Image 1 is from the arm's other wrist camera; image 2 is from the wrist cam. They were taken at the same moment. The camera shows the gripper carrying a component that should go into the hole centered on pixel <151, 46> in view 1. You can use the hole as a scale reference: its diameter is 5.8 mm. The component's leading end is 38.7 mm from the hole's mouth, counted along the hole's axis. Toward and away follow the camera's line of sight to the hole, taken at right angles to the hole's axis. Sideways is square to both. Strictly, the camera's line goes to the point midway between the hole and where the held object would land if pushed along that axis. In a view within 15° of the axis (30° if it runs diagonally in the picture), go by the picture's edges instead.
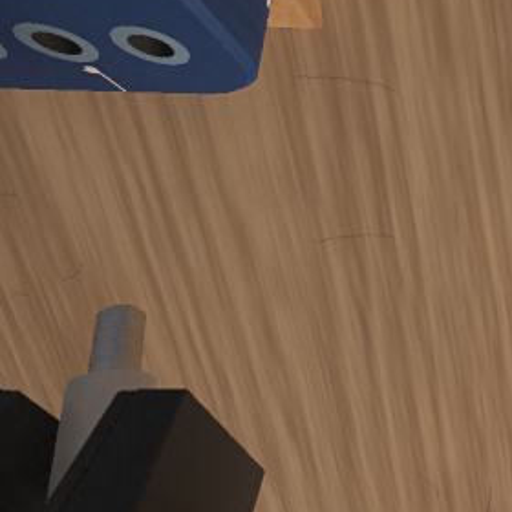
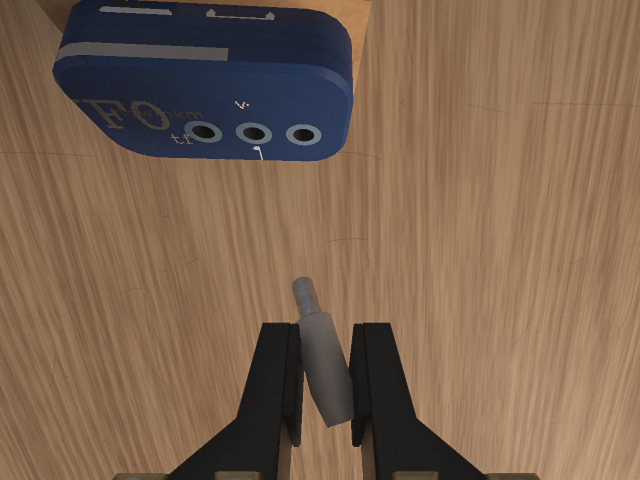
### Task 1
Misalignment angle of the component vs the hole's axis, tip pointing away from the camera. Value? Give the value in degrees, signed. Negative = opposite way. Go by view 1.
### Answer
22

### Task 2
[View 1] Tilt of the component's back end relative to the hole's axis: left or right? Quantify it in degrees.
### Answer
right, 4 degrees

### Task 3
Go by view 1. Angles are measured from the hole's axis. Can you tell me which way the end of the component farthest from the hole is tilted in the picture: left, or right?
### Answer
Right

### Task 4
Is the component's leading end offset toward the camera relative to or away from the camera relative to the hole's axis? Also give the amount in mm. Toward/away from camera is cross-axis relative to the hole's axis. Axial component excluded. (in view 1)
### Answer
away, 5.2 mm

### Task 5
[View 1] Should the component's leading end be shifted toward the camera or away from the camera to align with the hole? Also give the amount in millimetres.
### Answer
toward, 5.2 mm
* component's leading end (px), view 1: [122, 310]
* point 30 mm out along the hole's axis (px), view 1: [102, 239]
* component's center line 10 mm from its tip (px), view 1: [114, 377]
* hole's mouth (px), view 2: [303, 135]
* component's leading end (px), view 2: [301, 280]
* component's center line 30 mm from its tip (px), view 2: [336, 405]
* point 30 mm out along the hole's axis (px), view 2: [301, 240]
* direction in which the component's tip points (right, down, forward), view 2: [-0.29, -0.82, 0.49]
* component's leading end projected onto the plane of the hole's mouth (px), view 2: [303, 148]
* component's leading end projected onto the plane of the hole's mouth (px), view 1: [178, 70]
